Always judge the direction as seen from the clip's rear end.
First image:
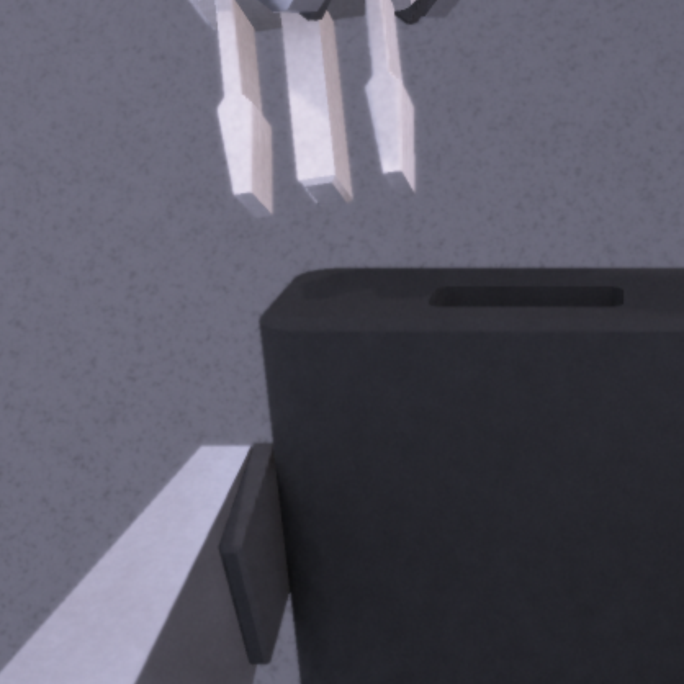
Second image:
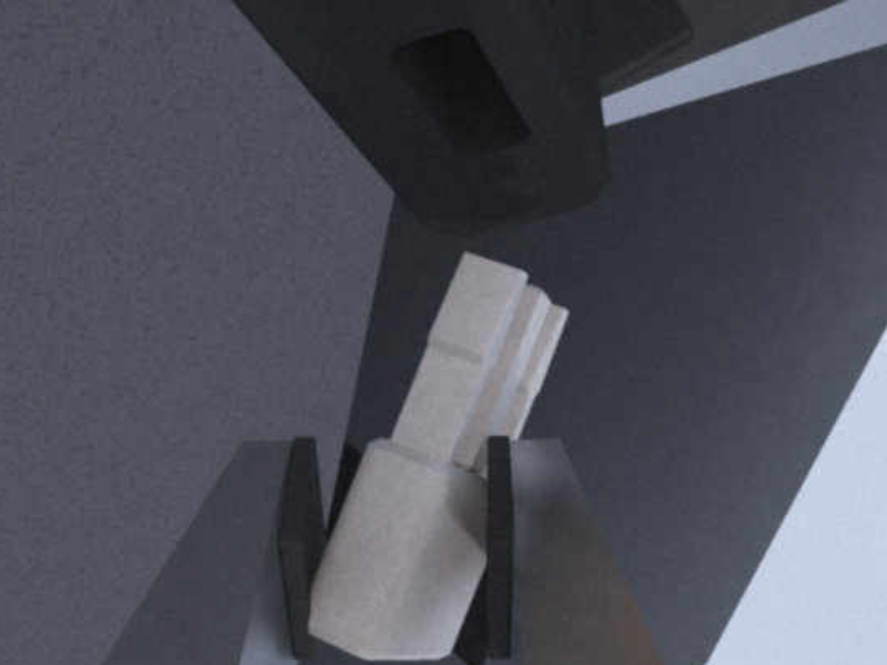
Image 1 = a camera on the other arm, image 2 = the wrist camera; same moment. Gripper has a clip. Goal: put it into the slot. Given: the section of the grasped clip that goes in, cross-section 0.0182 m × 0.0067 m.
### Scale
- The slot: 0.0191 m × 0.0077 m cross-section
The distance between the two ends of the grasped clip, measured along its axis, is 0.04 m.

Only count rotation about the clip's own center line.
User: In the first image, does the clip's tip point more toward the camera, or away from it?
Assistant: Toward

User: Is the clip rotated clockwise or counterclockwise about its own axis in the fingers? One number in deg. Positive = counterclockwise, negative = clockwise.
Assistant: 22
